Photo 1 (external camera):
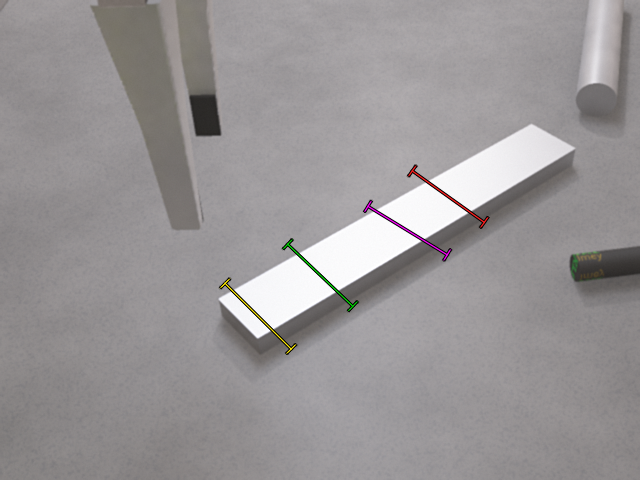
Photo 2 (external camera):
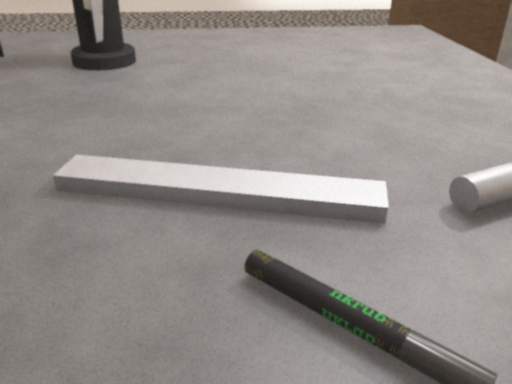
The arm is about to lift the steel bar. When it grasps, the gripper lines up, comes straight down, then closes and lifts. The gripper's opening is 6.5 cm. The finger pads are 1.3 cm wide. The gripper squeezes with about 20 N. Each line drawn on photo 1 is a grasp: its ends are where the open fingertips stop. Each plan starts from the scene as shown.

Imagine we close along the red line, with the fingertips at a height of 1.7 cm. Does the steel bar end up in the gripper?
No.

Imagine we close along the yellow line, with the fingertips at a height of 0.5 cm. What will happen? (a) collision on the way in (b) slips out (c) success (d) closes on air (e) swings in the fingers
e
